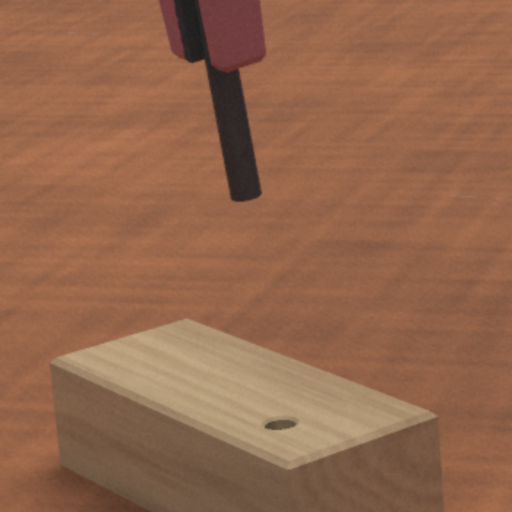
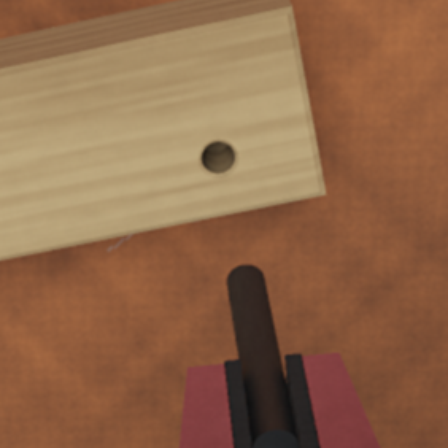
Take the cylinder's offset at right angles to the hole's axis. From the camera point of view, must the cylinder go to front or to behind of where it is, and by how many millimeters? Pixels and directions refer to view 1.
To behind, 2.3 mm

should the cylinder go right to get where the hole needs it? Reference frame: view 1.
yes

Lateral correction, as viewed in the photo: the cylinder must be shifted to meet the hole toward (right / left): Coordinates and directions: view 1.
Right

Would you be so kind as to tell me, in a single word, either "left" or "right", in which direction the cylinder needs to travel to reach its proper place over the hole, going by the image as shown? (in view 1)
right

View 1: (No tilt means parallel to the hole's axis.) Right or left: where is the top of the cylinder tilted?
left

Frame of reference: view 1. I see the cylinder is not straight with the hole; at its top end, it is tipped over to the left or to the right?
It is tipped to the left.

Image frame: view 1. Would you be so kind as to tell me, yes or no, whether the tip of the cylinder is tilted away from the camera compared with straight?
Yes

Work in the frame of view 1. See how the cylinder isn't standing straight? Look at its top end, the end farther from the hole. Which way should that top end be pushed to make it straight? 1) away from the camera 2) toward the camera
1

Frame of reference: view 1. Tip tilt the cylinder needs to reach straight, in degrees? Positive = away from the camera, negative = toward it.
-4°
